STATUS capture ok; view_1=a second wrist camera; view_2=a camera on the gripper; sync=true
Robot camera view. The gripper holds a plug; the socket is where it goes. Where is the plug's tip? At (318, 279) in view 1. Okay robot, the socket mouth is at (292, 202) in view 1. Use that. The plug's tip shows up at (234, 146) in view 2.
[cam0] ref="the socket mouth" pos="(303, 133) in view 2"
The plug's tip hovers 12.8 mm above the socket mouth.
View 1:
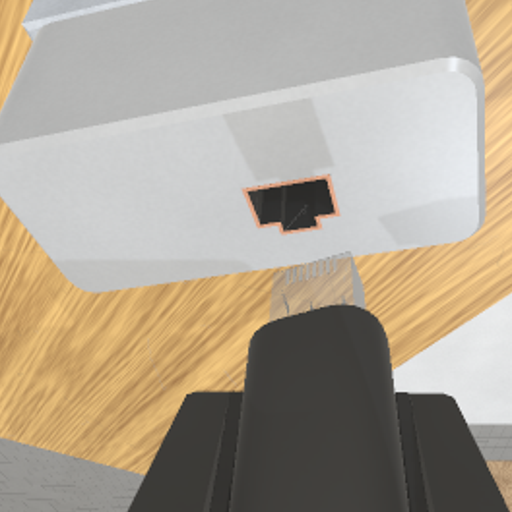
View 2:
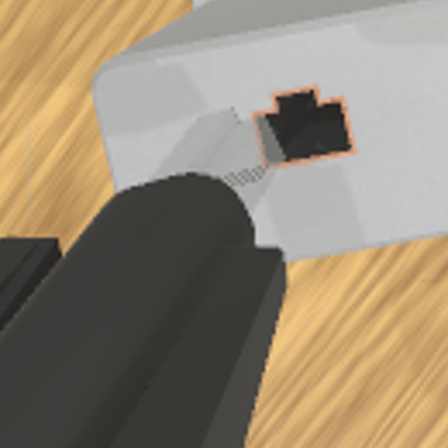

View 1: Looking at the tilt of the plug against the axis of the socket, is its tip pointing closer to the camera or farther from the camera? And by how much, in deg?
Farther, 13°
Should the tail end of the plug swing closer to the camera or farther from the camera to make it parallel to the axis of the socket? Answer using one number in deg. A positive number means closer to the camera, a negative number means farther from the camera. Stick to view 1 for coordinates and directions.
-13
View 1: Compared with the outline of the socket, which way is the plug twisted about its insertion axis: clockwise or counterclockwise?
It's twisted counterclockwise.
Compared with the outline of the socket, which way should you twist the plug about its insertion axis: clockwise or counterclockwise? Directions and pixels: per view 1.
Twist it clockwise.
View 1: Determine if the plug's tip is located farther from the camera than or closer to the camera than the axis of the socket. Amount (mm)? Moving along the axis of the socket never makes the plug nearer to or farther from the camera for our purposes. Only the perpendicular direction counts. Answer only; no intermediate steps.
Farther, 3 mm
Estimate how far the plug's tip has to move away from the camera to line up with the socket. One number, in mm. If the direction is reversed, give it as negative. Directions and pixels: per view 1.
-3
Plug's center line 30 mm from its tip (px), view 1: (318, 438)
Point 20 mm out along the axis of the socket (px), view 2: (244, 194)
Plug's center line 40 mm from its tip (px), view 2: (59, 400)
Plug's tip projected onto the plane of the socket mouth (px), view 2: (273, 110)
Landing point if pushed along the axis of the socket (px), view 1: (319, 216)
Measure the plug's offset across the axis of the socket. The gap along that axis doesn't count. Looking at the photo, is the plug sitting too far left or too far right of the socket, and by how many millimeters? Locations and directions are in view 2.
Too far left, 4 mm
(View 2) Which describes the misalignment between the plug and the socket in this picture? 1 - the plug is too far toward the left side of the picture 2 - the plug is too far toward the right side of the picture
1
